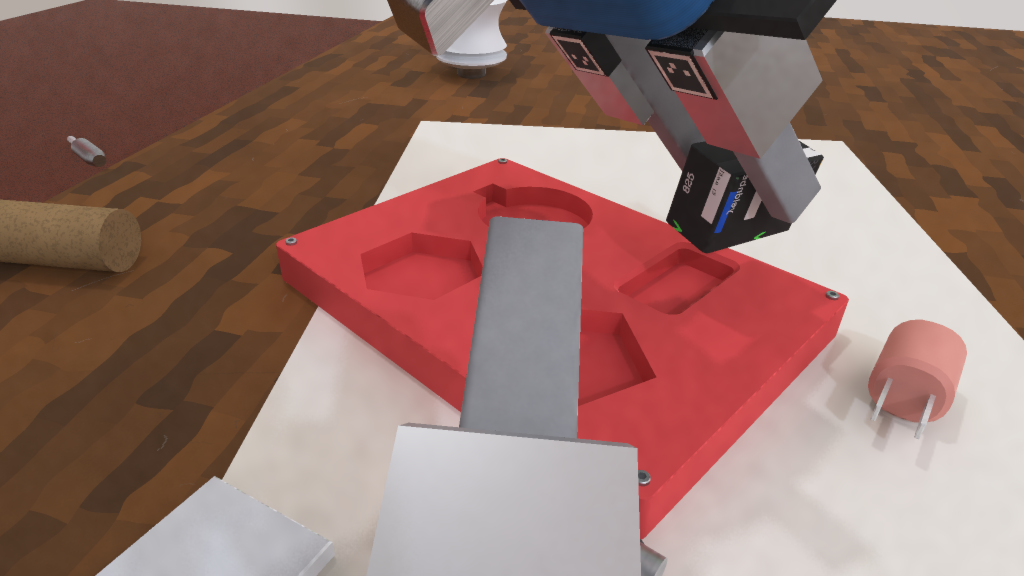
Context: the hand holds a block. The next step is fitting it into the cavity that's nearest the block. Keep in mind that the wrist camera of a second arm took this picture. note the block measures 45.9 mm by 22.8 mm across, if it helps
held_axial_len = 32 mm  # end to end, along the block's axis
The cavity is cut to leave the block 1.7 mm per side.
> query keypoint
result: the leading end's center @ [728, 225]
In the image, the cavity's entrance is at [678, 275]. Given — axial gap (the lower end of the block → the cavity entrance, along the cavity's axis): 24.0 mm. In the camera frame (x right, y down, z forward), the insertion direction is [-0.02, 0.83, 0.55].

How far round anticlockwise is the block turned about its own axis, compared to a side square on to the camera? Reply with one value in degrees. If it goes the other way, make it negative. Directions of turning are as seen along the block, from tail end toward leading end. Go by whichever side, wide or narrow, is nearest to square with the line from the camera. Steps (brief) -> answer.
Across its leading end, its midline runs from [707, 209] to [749, 242]
Square to the camera, that would run from [698, 214] to [758, 235]
So it's rolled about 34° clockwise
Answer: -34

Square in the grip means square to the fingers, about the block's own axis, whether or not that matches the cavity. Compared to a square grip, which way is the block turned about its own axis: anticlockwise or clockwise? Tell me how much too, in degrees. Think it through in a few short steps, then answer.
Across its leading end, its midline runs from [707, 209] to [749, 242]
Square in the fingers, that would run from [707, 209] to [749, 242]
So it's rolled about 0°
Answer: 0°

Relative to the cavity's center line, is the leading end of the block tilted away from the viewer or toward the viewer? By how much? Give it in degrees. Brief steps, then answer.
If it were straight, the block would be seen about 64° from end-on
It's seen about 61° from end-on
Its tail end leans 64 - 61 = 3° toward the viewer, so its leading end points away from the viewer
Answer: away, 3°

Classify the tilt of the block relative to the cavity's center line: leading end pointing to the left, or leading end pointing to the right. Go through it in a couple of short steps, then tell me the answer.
Leading end at [728, 225]
10 mm back along its center line: [737, 202]
If it were straight, that would be at [733, 201]
The difference has a component of 4.1 px to the right
At about 2.84 px/mm, that's 4.1 / 2.84 = 1.4 mm
Its tail end leans asin(1.4 / 10) = 8° that way, so its leading end points to the left
Answer: left

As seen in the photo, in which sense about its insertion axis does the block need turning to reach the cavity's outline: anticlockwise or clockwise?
anticlockwise

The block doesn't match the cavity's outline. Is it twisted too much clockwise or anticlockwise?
clockwise

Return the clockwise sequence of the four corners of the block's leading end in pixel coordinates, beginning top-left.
[663, 219], [748, 199], [791, 230], [704, 255]

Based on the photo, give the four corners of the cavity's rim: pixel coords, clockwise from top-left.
[614, 285], [683, 242], [738, 265], [672, 314]

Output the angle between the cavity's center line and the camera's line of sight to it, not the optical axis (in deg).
59°

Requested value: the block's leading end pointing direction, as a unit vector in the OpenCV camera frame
[-0.14, 0.76, 0.63]

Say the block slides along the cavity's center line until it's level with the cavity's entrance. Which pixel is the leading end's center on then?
[716, 278]
